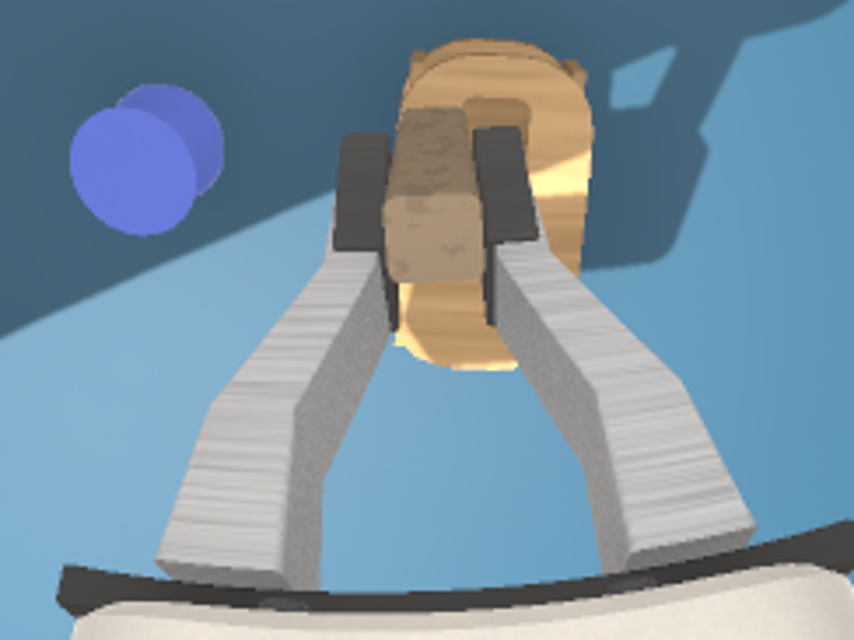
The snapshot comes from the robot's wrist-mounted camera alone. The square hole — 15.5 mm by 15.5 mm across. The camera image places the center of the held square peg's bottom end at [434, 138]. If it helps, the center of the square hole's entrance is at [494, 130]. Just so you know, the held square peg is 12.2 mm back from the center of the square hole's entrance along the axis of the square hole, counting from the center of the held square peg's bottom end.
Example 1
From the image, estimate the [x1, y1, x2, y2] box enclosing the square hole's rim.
[457, 95, 531, 164]
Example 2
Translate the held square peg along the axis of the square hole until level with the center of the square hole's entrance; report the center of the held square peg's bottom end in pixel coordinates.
[434, 123]
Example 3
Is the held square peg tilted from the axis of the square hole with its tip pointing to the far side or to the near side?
Far side
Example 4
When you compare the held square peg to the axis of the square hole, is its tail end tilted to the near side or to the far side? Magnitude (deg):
Near side, 2°
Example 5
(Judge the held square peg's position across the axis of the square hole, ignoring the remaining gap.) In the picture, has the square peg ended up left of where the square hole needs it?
Yes
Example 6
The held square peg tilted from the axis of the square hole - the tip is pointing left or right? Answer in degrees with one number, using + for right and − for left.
0
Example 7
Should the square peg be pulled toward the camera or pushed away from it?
pushed
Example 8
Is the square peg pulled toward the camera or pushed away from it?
pulled
